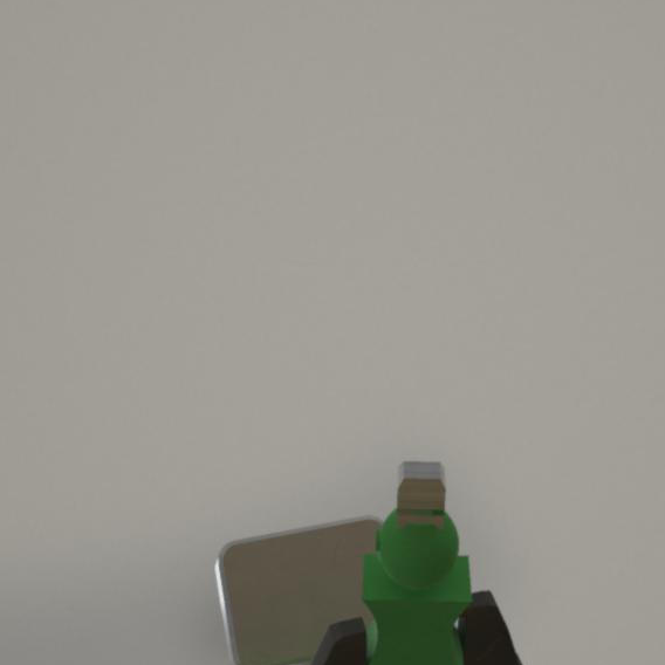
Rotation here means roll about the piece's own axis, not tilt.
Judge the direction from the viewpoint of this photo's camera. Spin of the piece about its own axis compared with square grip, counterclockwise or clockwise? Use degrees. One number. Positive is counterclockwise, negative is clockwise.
-17
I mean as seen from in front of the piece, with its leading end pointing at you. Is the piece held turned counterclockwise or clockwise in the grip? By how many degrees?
Clockwise, 17°
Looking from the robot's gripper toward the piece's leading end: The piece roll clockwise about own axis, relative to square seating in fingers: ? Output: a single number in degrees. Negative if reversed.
-17
